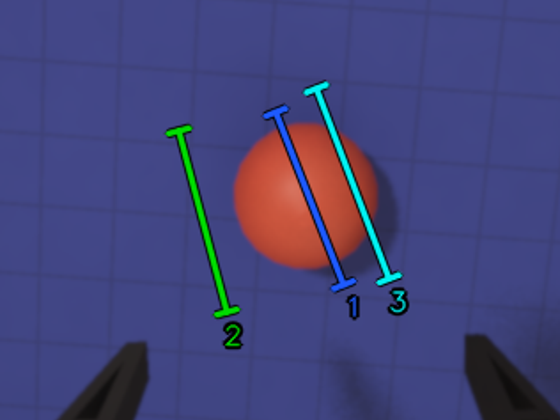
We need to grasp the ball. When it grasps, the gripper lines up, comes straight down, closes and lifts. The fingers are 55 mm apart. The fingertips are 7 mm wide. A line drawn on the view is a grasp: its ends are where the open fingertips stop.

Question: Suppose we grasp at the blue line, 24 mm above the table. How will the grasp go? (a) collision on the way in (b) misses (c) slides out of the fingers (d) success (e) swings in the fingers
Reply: d
